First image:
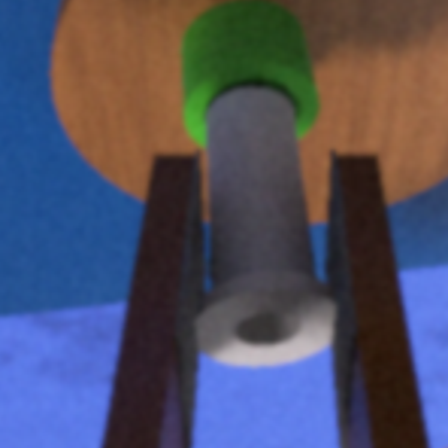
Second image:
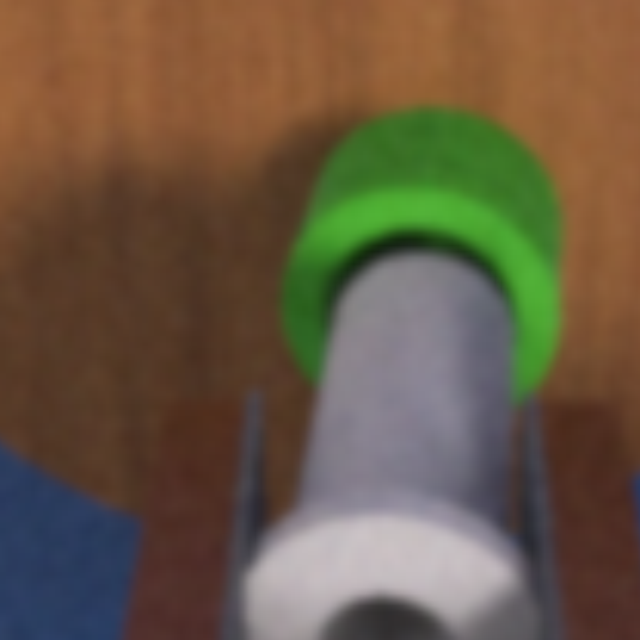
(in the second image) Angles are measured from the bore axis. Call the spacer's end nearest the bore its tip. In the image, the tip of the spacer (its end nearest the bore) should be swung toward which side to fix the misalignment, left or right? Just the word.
right
